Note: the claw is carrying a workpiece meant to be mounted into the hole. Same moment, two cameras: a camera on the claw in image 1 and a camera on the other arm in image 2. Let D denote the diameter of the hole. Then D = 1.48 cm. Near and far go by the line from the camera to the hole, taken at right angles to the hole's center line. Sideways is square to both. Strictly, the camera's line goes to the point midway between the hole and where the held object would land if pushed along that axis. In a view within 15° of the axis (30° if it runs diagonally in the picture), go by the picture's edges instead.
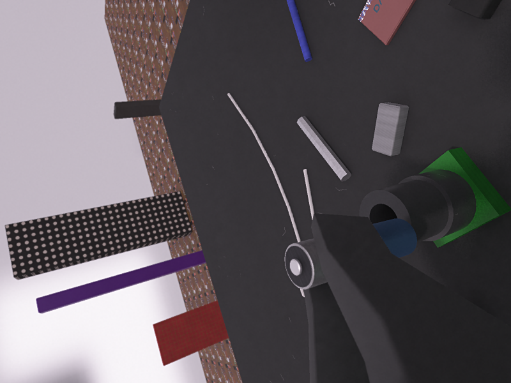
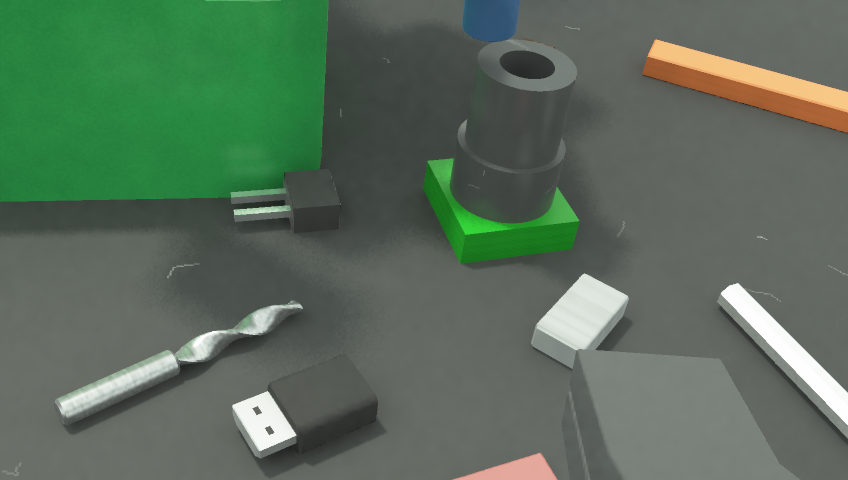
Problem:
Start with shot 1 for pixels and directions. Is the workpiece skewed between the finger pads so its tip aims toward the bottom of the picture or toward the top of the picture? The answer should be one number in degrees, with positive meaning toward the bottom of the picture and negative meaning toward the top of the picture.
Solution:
4.6
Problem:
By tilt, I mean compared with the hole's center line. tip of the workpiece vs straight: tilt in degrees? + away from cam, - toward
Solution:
+3.4°
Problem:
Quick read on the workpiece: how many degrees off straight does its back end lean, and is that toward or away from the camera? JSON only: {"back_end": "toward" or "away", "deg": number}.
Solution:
{"back_end": "toward", "deg": 3.4}
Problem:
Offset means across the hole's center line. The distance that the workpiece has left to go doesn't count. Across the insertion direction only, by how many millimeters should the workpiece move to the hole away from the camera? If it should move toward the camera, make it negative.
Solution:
+9.9 mm
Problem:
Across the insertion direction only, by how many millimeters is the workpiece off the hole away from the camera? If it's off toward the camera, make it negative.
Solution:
-9.9 mm
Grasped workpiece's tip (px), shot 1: (400, 236)
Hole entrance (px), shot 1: (383, 220)
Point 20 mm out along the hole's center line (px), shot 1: (348, 232)
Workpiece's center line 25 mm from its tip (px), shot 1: (354, 250)
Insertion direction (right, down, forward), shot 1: [0.86, -0.19, 0.48]
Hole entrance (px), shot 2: (527, 64)
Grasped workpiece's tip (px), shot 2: (489, 28)
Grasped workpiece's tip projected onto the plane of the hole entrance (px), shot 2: (485, 47)
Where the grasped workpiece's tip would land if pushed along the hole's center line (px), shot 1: (409, 233)
